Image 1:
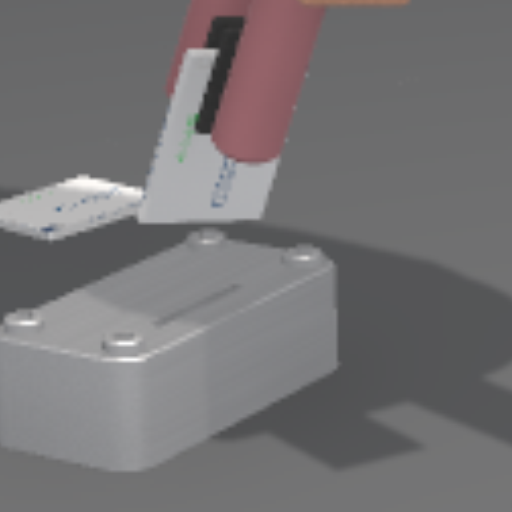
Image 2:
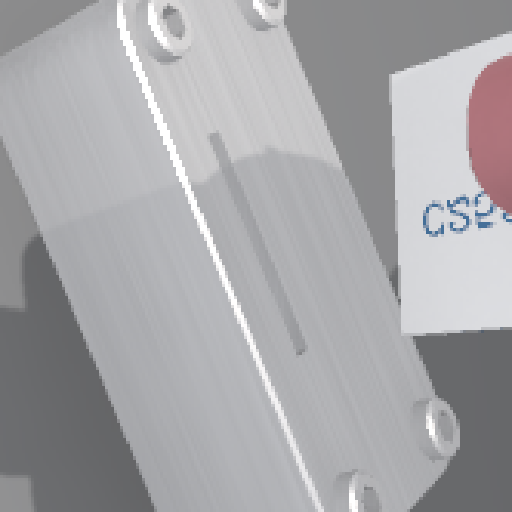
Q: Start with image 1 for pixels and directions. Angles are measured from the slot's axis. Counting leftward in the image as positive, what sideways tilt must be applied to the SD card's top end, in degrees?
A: 18°
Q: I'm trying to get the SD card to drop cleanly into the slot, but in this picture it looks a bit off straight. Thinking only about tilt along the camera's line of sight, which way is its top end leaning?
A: Toward the camera
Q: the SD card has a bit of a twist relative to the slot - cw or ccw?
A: cw
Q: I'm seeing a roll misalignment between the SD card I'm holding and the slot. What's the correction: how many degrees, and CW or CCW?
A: 22° CCW
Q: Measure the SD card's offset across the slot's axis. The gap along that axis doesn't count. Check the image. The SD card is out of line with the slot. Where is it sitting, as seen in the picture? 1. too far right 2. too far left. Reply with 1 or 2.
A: 1
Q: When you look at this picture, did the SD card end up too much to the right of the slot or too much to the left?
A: right
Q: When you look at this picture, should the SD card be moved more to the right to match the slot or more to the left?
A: left
